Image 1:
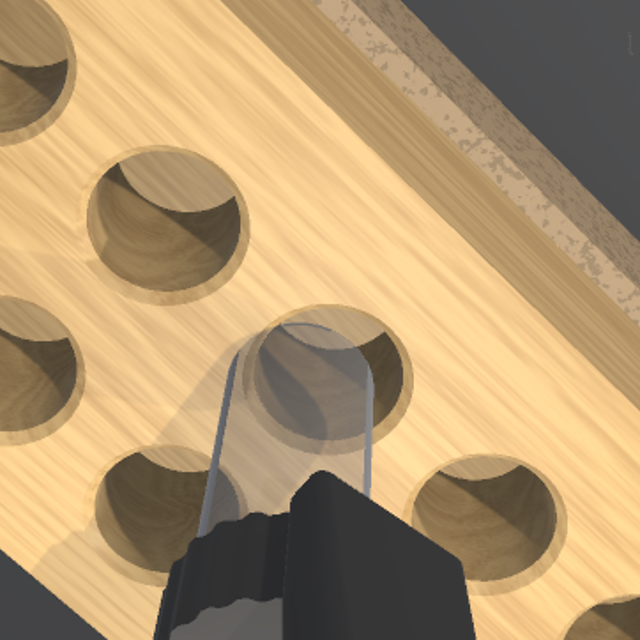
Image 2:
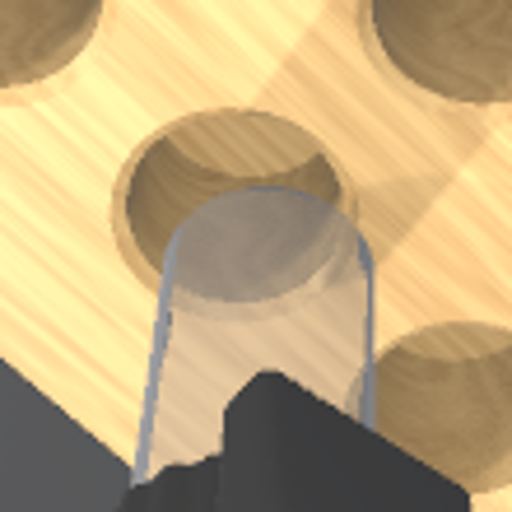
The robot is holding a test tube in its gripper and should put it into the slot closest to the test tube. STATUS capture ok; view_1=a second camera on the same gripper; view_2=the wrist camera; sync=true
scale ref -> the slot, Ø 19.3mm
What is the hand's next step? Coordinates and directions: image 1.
Shift the test tube 0.0034 m to the right and 0.0022 m away from the viewer. Then slide it straight in.
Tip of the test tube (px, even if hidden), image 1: (300, 384)
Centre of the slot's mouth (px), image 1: (328, 380)
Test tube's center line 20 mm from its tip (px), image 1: (290, 477)
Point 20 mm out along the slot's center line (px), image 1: (321, 470)
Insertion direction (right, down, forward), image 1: [0.00, -0.30, 0.95]
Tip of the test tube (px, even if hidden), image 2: (269, 272)
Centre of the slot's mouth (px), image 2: (234, 218)
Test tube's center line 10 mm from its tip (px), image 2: (264, 334)
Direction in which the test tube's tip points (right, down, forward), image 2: [0.00, -0.30, 0.95]
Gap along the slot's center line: 0.0051 m
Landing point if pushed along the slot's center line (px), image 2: (271, 242)
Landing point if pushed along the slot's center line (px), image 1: (302, 363)

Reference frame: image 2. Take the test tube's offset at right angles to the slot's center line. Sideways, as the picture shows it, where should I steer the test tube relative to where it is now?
Further left

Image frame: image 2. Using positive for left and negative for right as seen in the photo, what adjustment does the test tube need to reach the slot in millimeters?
+3.4 mm

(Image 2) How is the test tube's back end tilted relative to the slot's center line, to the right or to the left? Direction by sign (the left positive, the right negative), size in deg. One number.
0
